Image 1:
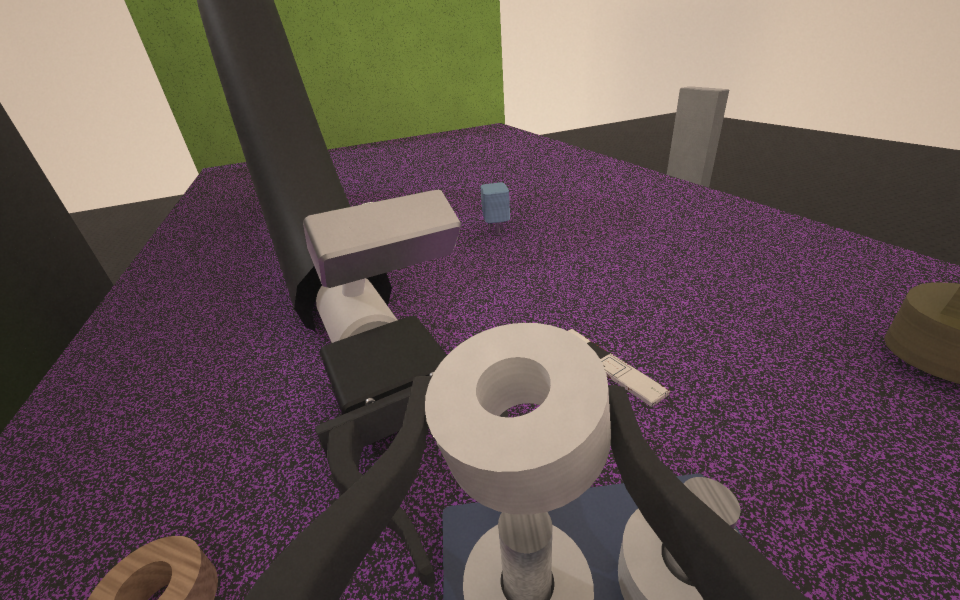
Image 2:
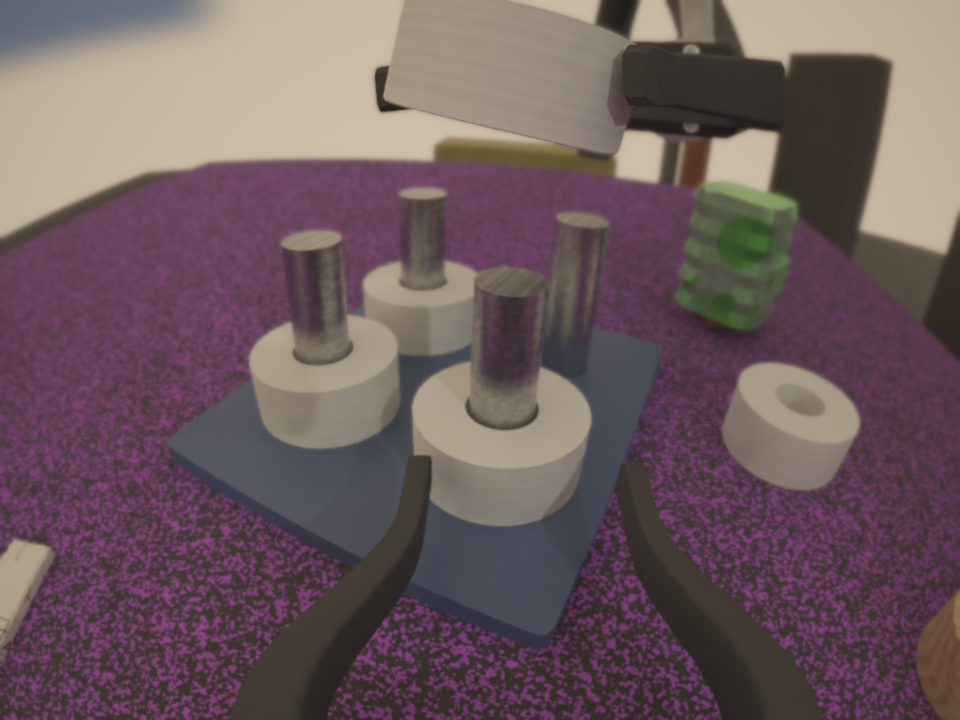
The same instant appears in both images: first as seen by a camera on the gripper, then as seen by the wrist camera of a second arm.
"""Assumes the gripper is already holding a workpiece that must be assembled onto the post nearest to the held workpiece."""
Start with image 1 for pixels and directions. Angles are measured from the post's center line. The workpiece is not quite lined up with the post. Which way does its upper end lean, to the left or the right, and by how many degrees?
To the left, 8°
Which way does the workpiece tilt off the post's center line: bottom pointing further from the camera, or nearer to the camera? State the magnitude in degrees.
Further, 7°
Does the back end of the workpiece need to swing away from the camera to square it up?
Yes
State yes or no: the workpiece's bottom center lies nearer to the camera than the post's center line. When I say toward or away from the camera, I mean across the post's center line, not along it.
No
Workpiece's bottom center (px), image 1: (525, 431)
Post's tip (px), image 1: (525, 525)
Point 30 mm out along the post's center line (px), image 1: (522, 458)
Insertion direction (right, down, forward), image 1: [0.08, 0.85, 0.53]
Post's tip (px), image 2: (511, 281)
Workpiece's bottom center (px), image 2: (501, 121)
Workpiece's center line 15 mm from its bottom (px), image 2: (521, 42)
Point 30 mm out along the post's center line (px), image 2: (521, 137)
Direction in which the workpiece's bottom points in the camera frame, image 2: [-0.22, 0.84, 0.49]
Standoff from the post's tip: 34 mm
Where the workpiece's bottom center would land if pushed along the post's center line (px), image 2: (492, 288)
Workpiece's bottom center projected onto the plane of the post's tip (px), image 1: (527, 506)
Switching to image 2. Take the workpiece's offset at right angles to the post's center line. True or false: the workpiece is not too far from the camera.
True
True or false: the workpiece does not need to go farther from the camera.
False
